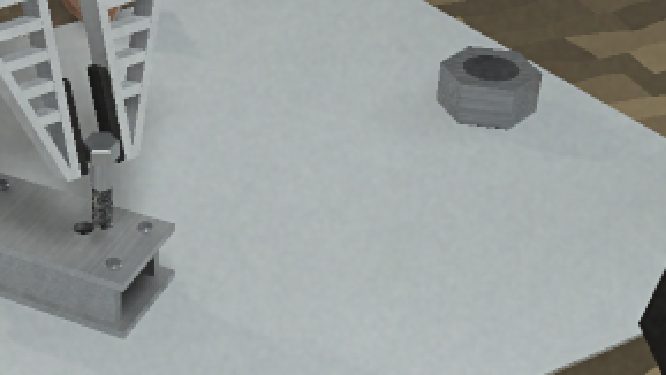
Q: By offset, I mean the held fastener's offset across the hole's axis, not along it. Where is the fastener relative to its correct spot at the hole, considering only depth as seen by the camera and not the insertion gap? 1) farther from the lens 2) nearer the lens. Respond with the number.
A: 2
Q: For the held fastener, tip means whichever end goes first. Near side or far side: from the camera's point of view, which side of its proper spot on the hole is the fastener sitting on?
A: Near side
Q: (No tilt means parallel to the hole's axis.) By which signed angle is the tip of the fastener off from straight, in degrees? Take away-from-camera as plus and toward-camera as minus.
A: +5°
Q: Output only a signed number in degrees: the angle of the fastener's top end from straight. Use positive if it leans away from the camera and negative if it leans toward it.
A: -5
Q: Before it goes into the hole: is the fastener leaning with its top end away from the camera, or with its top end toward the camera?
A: toward
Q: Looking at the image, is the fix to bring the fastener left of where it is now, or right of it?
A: The fix is to bring it left.
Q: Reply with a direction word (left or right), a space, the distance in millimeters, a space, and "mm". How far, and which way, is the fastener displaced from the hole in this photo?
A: right 5 mm
